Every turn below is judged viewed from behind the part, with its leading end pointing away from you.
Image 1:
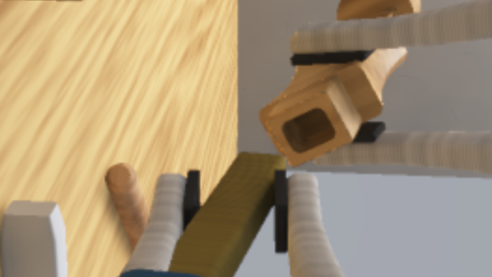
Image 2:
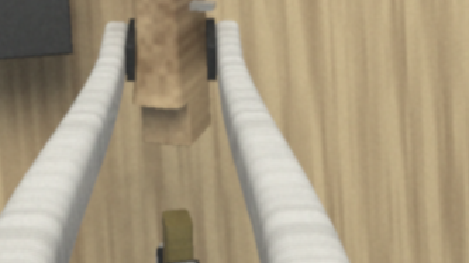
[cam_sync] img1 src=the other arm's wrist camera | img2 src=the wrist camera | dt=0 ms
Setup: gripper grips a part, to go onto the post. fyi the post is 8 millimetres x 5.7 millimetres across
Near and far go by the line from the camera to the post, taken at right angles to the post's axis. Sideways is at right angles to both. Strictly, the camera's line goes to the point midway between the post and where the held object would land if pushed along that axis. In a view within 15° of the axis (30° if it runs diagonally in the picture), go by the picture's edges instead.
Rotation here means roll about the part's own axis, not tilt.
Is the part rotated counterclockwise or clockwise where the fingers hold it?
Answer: clockwise
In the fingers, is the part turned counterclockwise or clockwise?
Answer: clockwise
